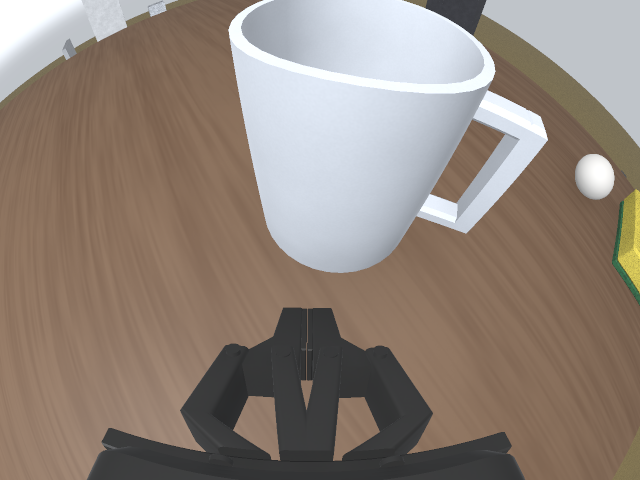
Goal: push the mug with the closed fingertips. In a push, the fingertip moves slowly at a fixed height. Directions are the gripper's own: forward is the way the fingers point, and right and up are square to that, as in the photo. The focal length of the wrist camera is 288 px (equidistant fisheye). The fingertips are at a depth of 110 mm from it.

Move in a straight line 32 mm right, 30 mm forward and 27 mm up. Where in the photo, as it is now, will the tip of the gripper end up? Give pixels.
(378, 234)

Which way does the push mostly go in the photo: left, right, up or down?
up

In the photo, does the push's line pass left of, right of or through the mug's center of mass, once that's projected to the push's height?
Right of it

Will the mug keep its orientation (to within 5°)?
No

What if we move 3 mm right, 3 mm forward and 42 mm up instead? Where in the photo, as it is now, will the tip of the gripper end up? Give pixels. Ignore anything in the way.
(317, 217)
